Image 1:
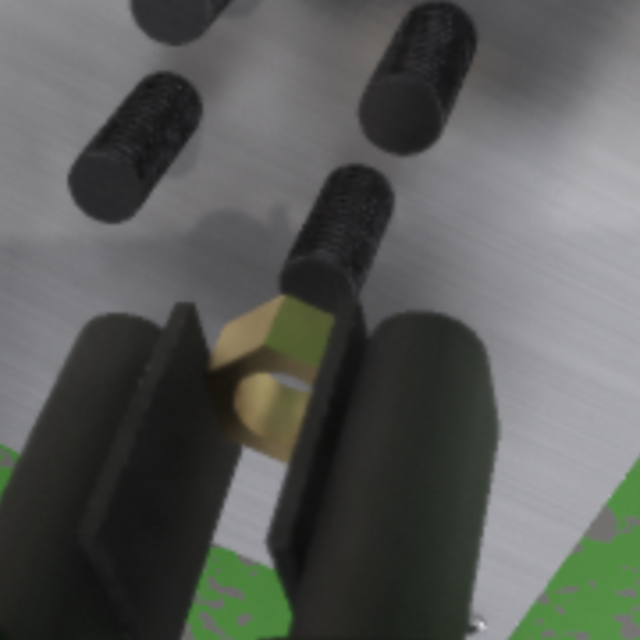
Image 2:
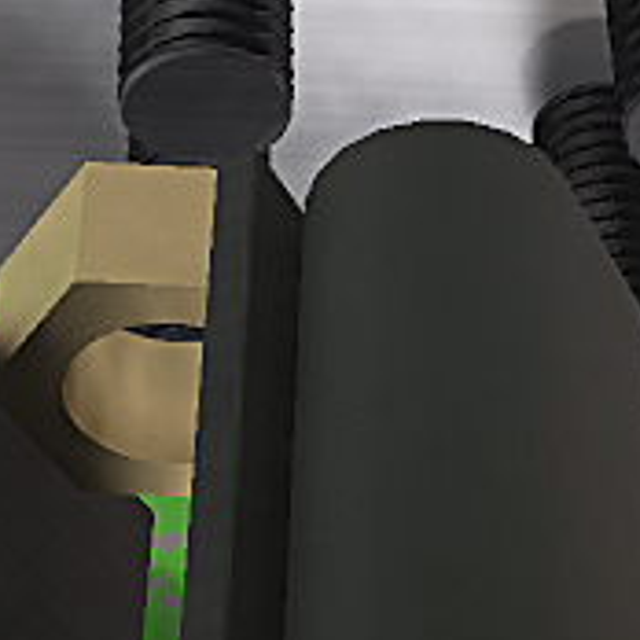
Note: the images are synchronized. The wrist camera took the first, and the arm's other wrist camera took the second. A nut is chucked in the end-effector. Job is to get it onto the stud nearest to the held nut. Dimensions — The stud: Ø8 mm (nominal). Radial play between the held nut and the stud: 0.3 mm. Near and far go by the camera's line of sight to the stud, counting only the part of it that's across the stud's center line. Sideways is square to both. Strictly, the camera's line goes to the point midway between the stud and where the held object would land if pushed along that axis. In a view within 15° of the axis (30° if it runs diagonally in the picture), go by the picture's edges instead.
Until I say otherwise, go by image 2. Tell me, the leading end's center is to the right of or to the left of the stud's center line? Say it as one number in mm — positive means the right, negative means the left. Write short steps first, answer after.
Leading end at [177, 273], stud at [206, 111]
Gap along the axis ≈ 9.3 mm
Pushed straight on, it lands at [180, 105]
Its miss has a component of 25.5 px to the left
Scale that way ≈ 22.77 px/mm
Offset = 25.5 / 22.77 = 1.1 mm
=> -1.1
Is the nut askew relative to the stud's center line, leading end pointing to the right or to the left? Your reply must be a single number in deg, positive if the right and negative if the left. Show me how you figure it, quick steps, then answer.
Leading end at [177, 273]
10 mm back along its center line: [167, 457]
If it were straight, that would be at [174, 473]
The difference has a component of 7.1 px to the left
At about 25.62 px/mm, that's 7.1 / 25.62 = 0.3 mm
Its tail end leans asin(0.3 / 10) = 2° that way, so its leading end points to the right
=> 2
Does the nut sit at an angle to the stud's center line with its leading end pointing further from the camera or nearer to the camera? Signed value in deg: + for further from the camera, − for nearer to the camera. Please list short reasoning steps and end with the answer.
If it were straight, the nut would be seen about 52° from end-on
It's seen about 46° from end-on
Its tail end leans 52 - 46 = 6° nearer to the camera, so its leading end points further from the camera
=> 6
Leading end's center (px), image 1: [301, 356]
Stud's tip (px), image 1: [316, 291]
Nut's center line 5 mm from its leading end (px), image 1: [286, 395]
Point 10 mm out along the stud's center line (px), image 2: [204, 291]
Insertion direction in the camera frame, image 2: [-0.05, -0.83, 0.56]
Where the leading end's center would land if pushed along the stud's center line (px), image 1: [326, 298]
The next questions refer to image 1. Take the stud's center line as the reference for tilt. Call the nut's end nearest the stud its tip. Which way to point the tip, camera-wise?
Away from the camera.
